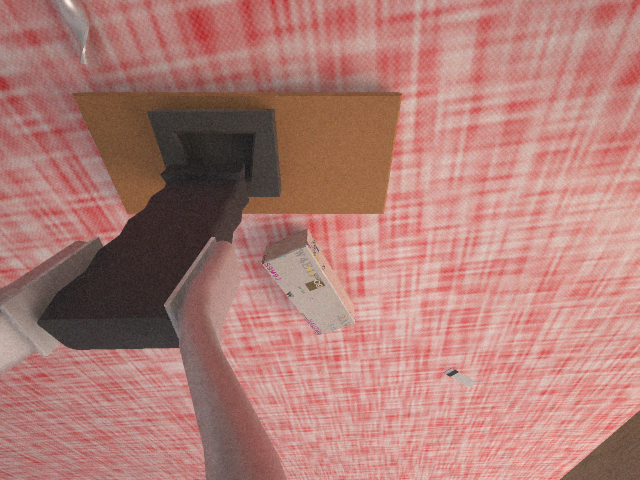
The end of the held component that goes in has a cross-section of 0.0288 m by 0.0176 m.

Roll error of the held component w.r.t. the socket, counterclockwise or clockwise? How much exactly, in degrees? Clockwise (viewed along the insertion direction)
1° counterclockwise
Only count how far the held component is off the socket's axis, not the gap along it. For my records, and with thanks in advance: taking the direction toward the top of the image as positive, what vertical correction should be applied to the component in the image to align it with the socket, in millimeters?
+9.2 mm
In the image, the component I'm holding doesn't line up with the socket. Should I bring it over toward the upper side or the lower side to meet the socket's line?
upper
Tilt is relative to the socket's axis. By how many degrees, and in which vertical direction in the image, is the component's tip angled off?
6° up
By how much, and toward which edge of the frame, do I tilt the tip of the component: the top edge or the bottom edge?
6° toward the bottom edge
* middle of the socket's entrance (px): (219, 158)
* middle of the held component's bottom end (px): (215, 183)
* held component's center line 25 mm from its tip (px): (192, 218)
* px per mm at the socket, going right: 2.5
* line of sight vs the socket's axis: 25°
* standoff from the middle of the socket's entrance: 3.6 mm
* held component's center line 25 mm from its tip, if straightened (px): (189, 211)
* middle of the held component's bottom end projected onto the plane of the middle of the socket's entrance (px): (217, 180)
